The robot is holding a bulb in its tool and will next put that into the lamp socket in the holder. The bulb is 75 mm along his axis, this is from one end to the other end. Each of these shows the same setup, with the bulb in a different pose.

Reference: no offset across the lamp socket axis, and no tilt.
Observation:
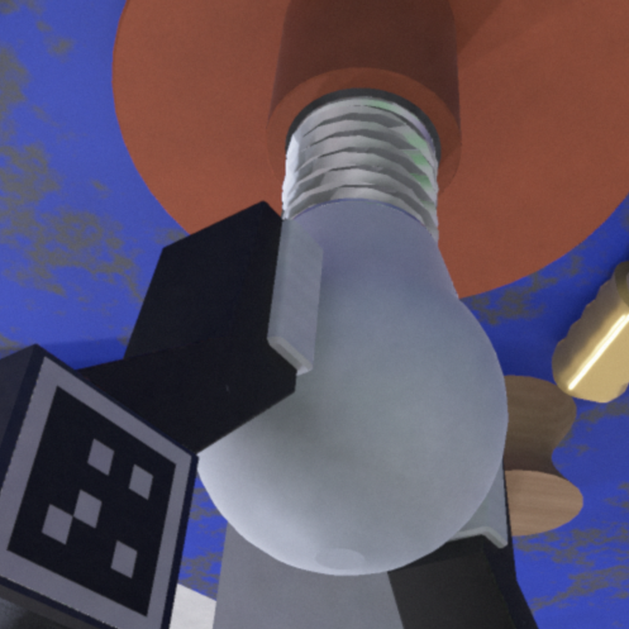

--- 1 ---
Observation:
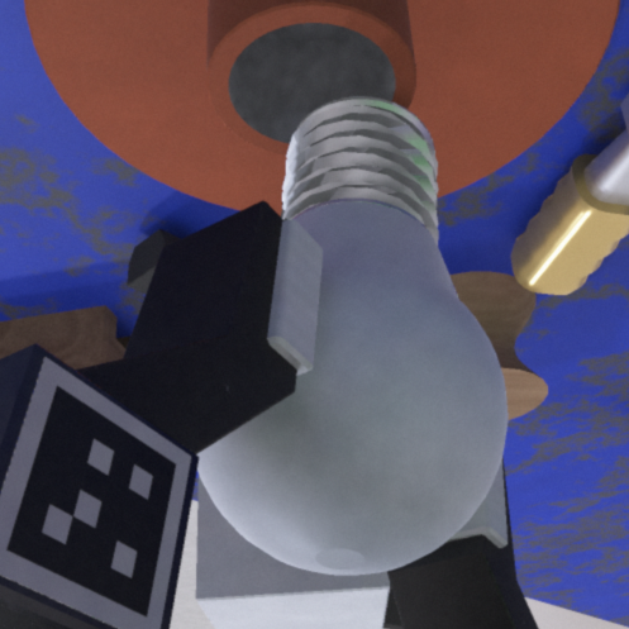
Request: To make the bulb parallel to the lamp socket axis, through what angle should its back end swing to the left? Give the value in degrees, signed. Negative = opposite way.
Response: -6
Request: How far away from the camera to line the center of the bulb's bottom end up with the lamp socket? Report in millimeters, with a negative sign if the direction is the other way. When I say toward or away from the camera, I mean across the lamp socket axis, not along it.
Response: -12.7
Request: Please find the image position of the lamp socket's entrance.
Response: [312, 89]
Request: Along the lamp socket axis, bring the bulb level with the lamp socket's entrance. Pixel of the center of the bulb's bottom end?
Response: [361, 139]

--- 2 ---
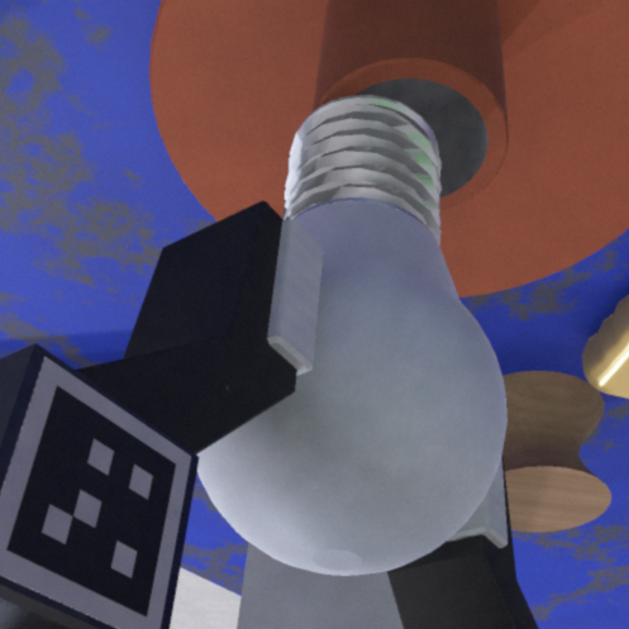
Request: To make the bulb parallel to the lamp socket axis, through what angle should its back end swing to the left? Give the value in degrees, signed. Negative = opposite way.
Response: 0
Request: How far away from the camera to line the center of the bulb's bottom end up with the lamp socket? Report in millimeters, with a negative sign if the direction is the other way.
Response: -1.8
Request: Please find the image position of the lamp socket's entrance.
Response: [408, 145]
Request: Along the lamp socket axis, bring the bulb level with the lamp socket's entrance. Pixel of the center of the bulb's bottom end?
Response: [366, 151]

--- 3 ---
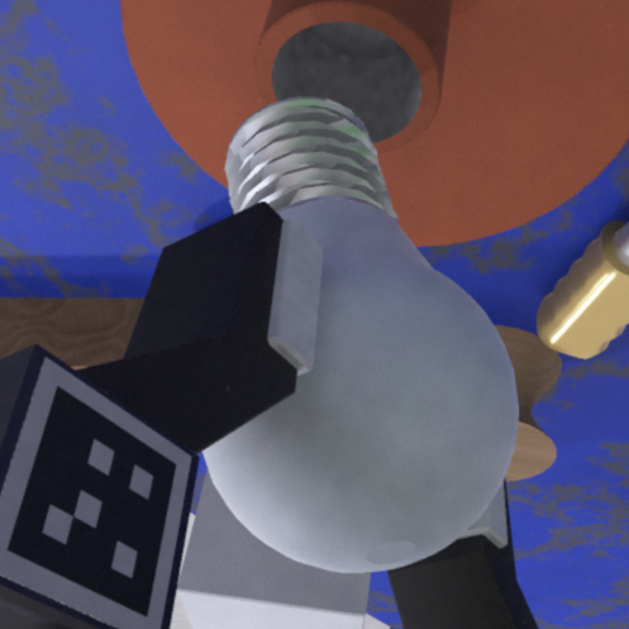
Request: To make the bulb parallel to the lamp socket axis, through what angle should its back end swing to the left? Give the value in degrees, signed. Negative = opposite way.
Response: 17
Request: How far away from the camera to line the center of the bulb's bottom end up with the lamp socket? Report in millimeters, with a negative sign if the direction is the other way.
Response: -4.0
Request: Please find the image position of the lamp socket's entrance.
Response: [346, 87]
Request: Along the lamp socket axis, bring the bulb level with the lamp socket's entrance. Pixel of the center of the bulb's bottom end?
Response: [313, 97]

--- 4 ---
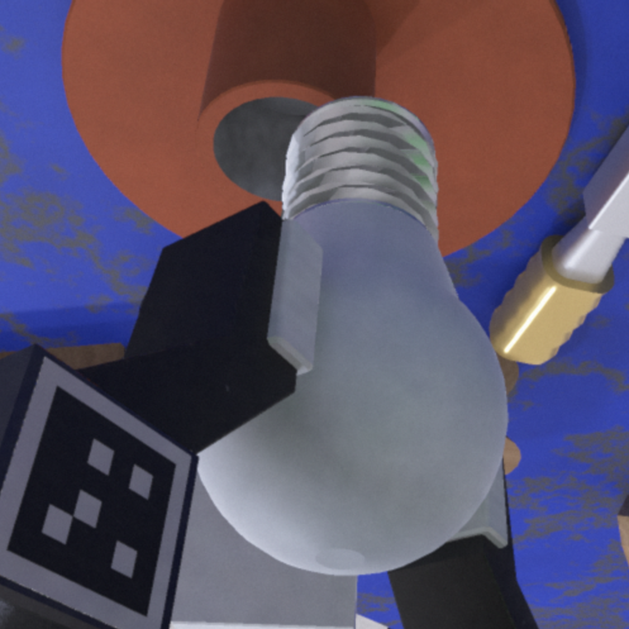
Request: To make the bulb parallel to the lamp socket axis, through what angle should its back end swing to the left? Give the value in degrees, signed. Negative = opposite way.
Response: -1
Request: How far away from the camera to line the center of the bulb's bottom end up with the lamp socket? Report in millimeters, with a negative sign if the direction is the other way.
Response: 12.6
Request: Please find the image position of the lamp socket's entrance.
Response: [283, 152]
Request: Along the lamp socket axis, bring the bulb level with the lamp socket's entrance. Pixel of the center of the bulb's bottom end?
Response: [364, 109]

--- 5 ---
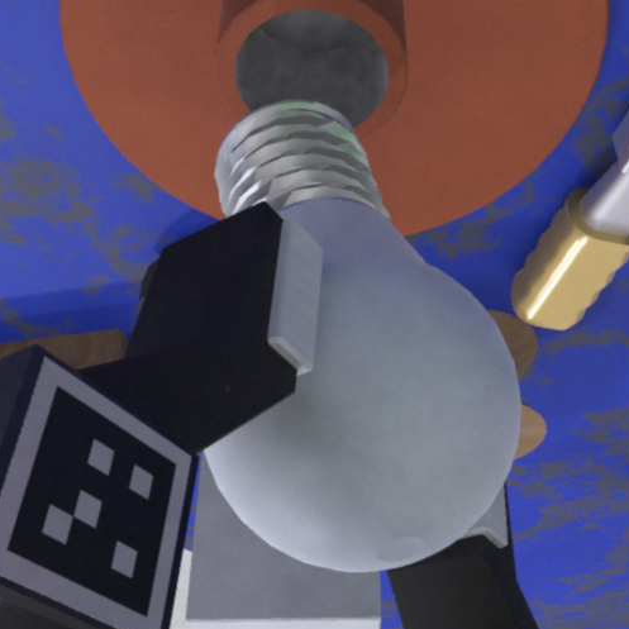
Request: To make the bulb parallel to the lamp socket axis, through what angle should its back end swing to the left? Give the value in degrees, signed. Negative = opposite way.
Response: 12
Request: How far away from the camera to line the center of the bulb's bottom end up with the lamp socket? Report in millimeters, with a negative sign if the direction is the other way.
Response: -6.3
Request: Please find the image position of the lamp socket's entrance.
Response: [311, 78]
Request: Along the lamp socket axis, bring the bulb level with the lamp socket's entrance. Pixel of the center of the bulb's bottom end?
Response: [290, 105]

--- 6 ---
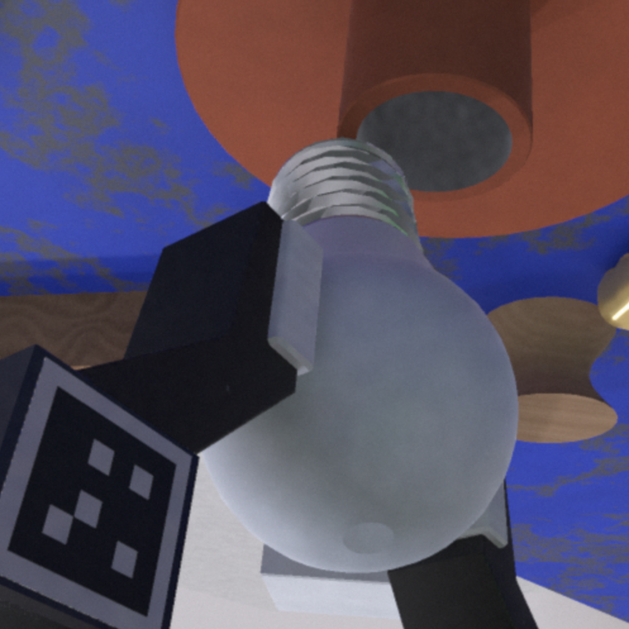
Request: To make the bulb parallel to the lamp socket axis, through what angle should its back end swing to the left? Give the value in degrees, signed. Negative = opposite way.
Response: 7
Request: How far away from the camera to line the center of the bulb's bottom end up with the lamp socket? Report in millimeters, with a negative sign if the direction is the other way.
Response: -9.1
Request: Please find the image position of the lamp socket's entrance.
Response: [433, 145]
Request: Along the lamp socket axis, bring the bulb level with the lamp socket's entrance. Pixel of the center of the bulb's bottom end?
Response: [342, 171]

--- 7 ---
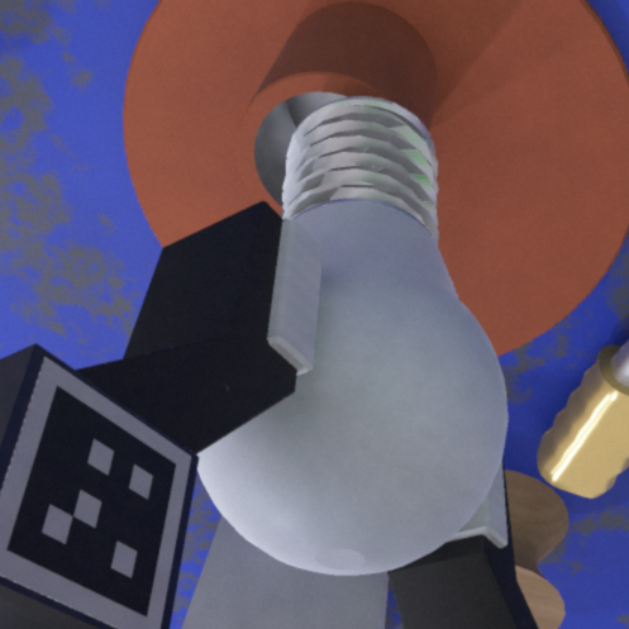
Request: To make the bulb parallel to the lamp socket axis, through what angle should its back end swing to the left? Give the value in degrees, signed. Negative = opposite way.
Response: 10
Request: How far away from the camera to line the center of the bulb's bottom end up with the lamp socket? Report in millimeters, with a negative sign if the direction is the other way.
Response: 6.8
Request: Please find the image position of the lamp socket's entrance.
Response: [326, 162]
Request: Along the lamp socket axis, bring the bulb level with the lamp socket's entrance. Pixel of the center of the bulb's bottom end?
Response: [366, 142]
